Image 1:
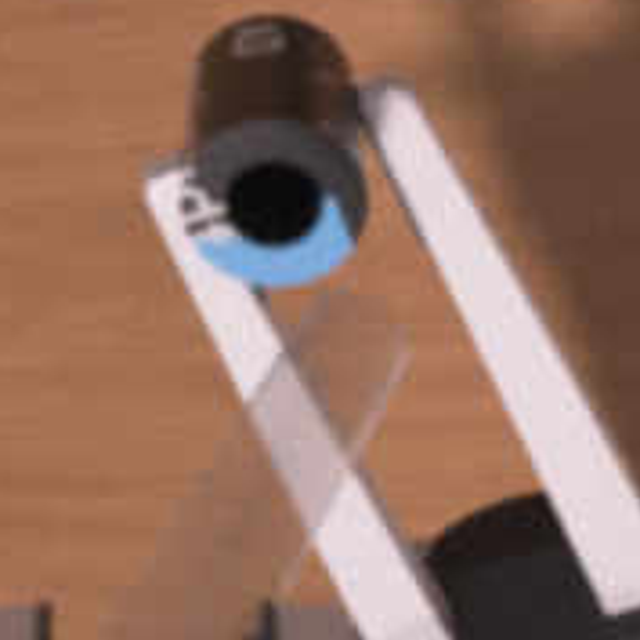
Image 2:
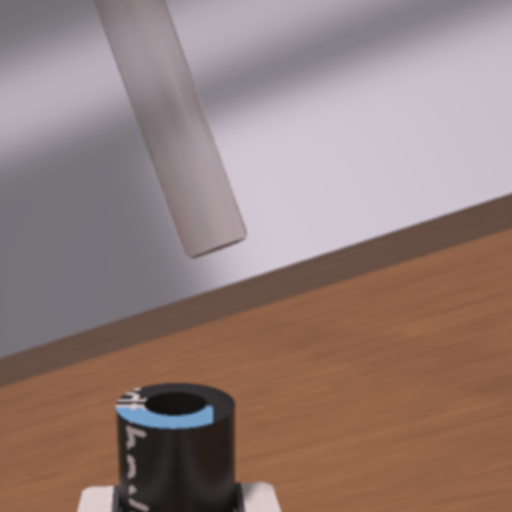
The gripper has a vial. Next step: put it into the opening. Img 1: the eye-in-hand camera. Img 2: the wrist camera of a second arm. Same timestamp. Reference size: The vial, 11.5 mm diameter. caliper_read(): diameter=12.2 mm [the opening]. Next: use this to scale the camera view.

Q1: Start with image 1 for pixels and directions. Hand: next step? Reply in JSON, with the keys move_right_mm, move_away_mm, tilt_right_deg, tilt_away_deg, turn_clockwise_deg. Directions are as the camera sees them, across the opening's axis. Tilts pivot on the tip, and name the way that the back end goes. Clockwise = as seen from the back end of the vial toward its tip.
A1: {"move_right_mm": -8.5, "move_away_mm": 0.5, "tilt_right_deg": 20, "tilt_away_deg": 0, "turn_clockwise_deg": 0}
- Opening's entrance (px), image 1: (273, 205)
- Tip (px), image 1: (358, 332)
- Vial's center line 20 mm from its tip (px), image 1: (295, 440)
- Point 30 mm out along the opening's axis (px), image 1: (276, 339)
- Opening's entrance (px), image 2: (175, 403)
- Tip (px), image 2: (218, 248)
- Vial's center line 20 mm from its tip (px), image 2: (179, 140)
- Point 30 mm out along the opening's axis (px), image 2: (171, 248)
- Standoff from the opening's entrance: 30.1 mm
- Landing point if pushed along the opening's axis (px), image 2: (219, 407)
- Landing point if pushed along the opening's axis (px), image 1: (345, 197)

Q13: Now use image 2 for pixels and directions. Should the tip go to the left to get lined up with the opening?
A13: Yes

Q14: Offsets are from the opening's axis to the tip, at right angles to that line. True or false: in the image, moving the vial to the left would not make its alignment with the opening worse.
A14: True

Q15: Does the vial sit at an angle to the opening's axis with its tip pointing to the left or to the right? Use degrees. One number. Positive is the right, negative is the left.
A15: 19

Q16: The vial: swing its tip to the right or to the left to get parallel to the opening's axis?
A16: Left

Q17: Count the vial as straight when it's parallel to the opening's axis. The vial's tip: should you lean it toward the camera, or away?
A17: away
